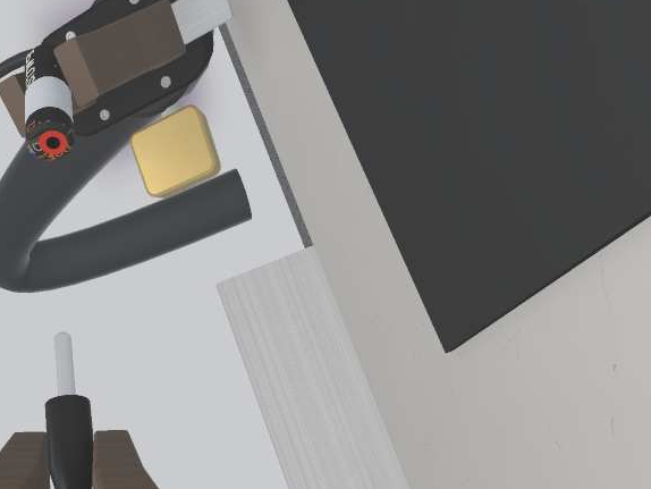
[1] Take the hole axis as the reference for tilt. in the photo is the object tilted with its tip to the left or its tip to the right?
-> left
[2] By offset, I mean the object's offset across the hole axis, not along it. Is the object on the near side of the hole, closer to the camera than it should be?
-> Yes
